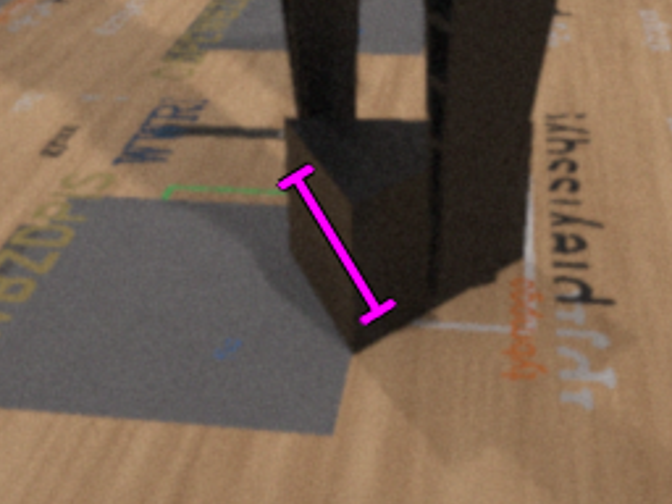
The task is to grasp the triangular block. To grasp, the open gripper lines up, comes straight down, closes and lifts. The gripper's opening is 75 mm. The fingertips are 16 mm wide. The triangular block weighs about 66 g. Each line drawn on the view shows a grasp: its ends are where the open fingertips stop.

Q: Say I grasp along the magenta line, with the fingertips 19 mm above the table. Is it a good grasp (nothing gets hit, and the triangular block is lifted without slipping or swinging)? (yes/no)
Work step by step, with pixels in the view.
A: Open fingertips: [295, 177] and [377, 311]
Way in: clear.
The fingers overlap it by 24 mm from their tips.
Width at the pads: 54 mm
Once gripped, the pads press on it head-on.
Weight: about 66 g
Center of mass: [390, 217], 18 mm horizontally from the middle of where it's gripped
The pads can hold that.
Answer: yes
